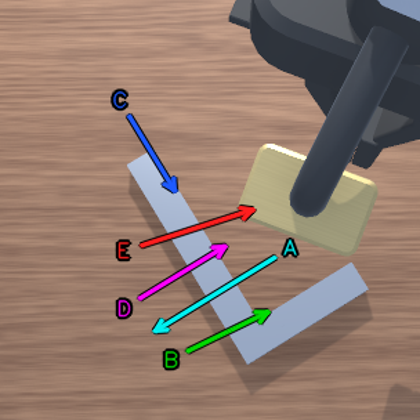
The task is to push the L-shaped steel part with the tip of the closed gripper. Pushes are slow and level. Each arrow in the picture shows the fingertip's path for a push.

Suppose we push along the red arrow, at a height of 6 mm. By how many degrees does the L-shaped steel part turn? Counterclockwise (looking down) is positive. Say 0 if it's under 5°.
-45
